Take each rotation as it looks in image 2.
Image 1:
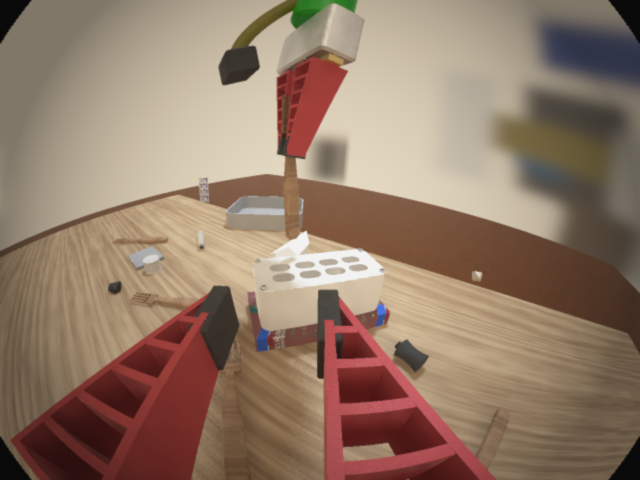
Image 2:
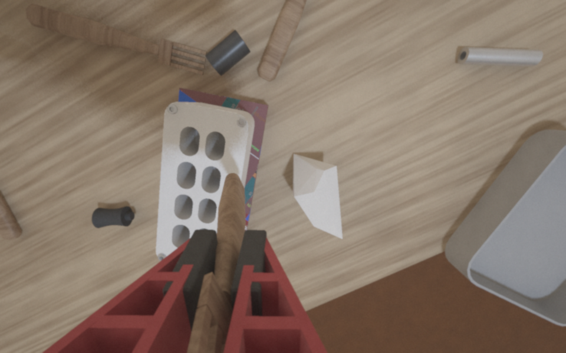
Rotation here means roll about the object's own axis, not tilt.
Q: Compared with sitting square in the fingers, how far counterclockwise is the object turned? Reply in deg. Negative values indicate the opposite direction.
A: 20.7

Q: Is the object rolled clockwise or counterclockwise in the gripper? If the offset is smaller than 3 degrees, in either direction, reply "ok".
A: Counterclockwise
